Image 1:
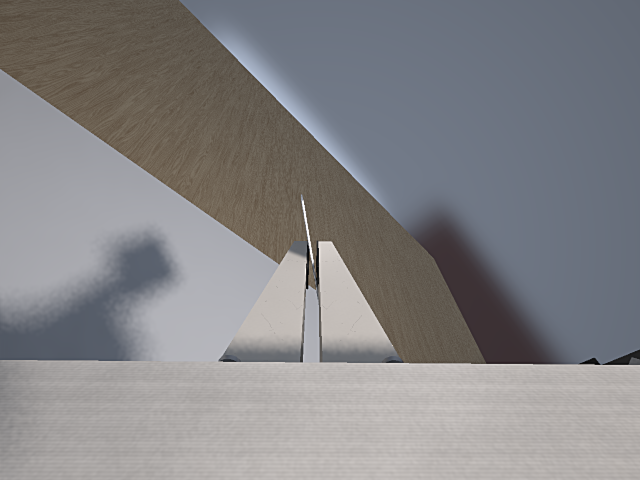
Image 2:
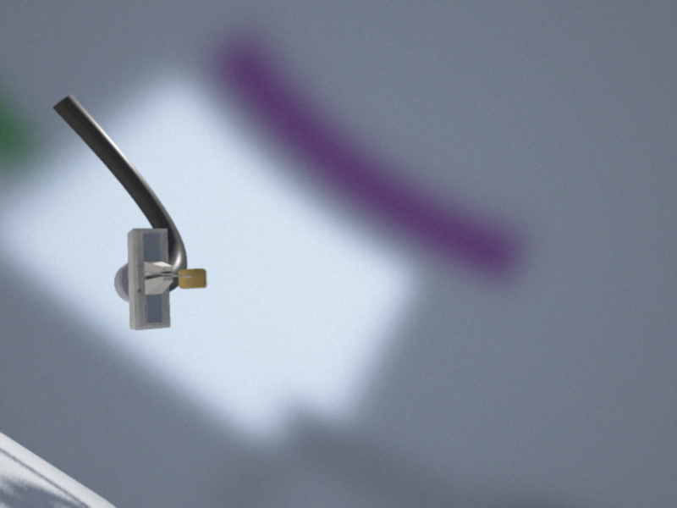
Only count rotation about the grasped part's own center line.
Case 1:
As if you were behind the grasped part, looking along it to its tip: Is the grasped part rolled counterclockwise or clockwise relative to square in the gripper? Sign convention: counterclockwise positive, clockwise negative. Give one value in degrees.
10
